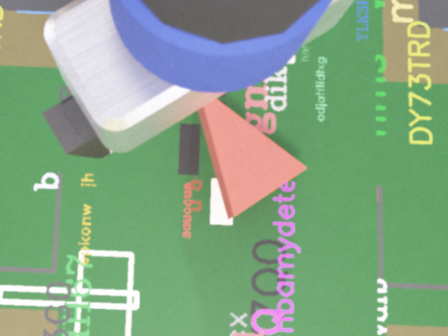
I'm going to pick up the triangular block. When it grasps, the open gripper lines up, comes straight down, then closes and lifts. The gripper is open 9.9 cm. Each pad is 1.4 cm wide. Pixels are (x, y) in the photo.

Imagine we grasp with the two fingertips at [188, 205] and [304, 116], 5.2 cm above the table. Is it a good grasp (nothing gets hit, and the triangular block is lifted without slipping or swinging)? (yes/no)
no
